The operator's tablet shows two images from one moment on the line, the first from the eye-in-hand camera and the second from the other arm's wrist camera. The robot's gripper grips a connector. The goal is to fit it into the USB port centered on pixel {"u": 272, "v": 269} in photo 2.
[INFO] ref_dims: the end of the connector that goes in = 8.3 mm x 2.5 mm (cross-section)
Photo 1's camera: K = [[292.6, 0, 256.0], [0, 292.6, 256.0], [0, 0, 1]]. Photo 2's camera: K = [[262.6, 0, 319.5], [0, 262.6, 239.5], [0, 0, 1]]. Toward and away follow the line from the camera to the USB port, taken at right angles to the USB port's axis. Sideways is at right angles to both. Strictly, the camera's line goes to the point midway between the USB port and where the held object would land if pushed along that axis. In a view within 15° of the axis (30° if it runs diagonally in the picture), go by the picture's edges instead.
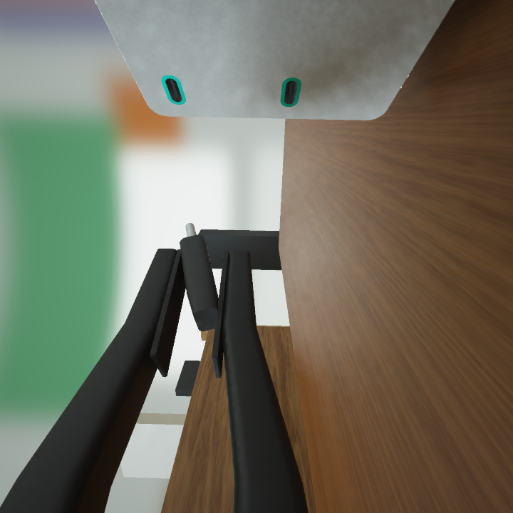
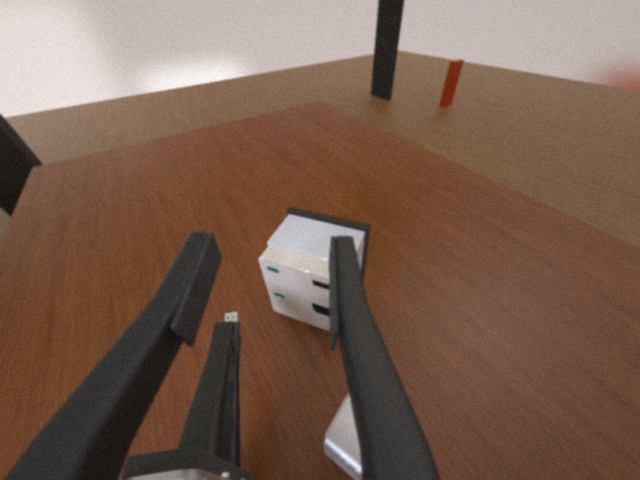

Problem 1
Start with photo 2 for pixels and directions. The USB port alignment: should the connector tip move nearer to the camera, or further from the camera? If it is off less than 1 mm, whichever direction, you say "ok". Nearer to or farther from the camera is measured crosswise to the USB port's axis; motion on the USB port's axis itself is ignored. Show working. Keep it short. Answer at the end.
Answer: Photo 2: tip at (231, 312), USB port at (272, 269)
Photo 1: tip at (191, 232), USB port at (174, 90)
Let g be the gap along the axis, d the offset away from photo 2's camera, and s the offset to the right in photo 2
s ≈ -6.3 mm
In photo 2 it looks 39.5 mm out along the axis: 0.86 g + 0.5 d + 0.01 s = 39.5
In photo 1 it looks 8.9 mm across the axis (right is positive): 0.98 d + 0.2 s = 8.9
Solving: g = 40.0 mm, d = 10.4 mm
Final answer: Nearer

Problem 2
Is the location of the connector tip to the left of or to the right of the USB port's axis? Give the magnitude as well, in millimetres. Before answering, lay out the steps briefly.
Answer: Tip at (231, 312), USB port at (272, 269)
Gap along the axis ≈ 39.7 mm
Pushed straight in, it lands at (262, 270)
Its miss has a component of 8.3 px to the left
Scale that way ≈ 1.31 px/mm
Offset = 8.3 / 1.31 = 6.3 mm
Final answer: Left, 6.3 mm

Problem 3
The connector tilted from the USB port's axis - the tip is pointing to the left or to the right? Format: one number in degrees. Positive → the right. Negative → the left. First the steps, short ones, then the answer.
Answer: Tip at (231, 312)
10 mm back along its center line: (231, 328)
If it were straight, that would be at (222, 325)
The difference has a component of 8.7 px to the right
At about 1.53 px/mm, that's 8.7 / 1.53 = 5.7 mm
Its tail end leans asin(5.7 / 10) = 35° that way, so its tip points to the left
Final answer: -35

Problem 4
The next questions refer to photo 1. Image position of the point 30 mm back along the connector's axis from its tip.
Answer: (207, 317)

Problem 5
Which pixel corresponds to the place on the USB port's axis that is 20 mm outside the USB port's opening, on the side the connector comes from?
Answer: (168, 152)

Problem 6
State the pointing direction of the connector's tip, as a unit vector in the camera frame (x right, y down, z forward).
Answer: [-0.27, -0.70, 0.66]

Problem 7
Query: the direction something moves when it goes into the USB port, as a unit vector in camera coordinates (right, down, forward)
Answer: [0.02, -0.98, 0.21]

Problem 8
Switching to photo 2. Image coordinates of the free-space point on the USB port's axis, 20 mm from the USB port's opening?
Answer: (258, 290)

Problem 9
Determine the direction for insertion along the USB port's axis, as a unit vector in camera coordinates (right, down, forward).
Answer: [0.38, -0.65, 0.66]

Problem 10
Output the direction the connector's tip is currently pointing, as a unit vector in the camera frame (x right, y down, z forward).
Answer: [-0.15, -0.86, 0.49]

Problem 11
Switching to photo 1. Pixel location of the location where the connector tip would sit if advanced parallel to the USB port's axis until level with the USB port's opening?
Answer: (200, 116)
